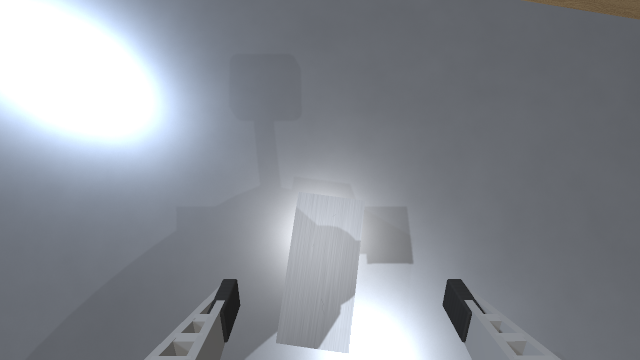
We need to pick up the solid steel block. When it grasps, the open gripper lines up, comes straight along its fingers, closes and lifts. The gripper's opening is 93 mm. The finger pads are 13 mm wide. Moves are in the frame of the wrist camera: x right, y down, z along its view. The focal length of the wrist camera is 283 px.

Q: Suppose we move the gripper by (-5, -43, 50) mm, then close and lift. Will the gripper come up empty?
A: Yes

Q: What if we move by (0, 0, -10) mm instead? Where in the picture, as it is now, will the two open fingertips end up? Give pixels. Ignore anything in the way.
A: (232, 301) and (454, 301)

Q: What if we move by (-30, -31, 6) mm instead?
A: (178, 222) and (374, 222)

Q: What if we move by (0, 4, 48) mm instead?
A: (261, 267) and (410, 267)
